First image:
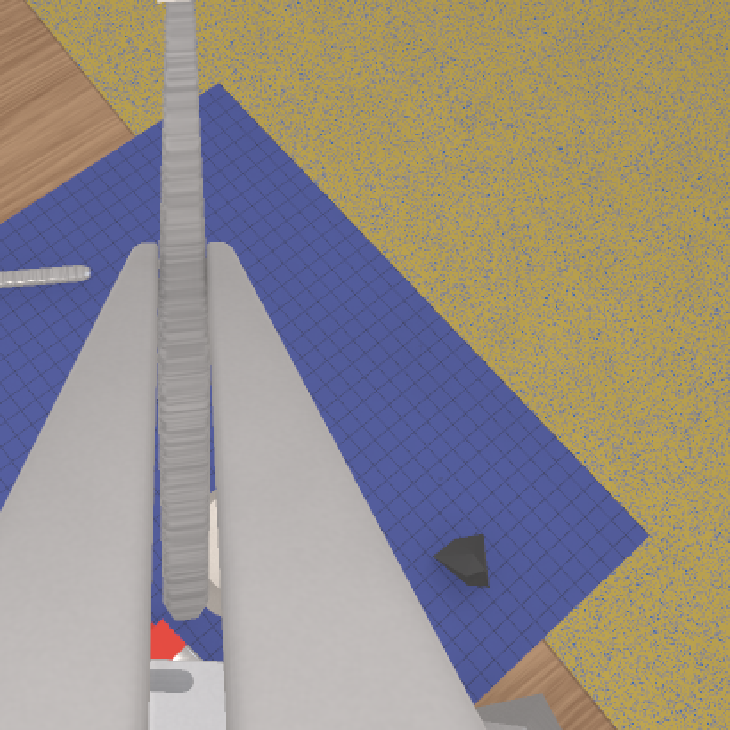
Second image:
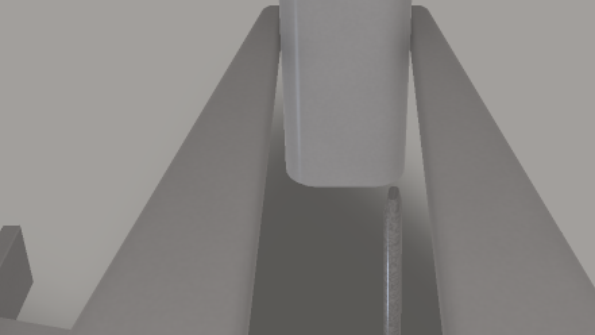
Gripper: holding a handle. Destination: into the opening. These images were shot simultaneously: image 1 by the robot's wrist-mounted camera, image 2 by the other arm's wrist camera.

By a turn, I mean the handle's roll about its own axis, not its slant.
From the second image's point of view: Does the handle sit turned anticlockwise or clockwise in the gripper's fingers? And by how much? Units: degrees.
clockwise, 9.5 degrees

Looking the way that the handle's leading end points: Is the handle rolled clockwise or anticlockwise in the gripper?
anticlockwise

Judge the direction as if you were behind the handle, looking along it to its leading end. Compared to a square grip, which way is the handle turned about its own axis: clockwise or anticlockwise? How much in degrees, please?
anticlockwise, 9.5 degrees
